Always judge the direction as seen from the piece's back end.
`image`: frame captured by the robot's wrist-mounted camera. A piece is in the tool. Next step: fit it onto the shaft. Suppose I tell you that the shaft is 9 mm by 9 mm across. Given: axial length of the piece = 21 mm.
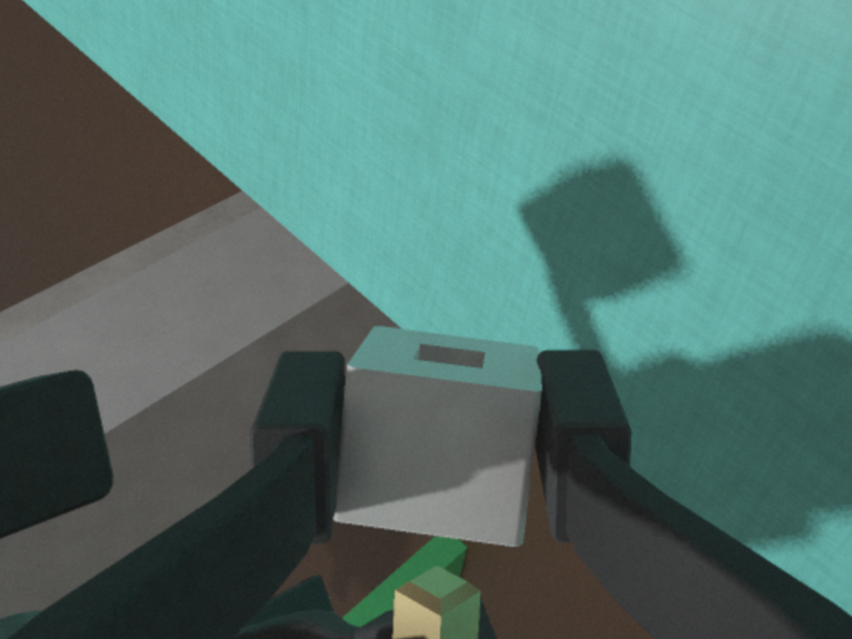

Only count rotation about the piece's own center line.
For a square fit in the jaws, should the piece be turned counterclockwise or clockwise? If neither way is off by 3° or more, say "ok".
Counterclockwise
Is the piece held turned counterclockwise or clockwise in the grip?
Clockwise
